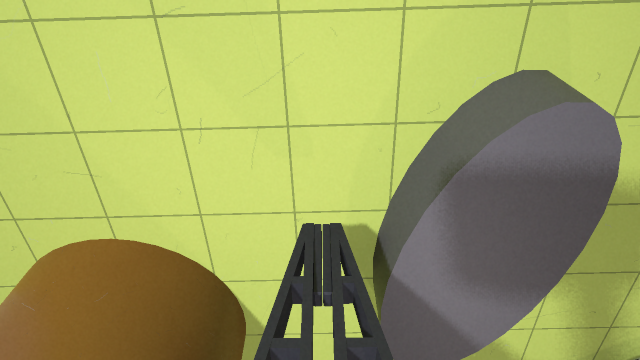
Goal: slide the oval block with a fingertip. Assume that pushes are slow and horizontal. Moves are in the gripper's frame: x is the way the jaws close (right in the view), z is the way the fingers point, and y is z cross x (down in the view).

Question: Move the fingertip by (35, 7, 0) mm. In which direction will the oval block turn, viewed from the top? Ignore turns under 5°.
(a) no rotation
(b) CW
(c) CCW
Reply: a
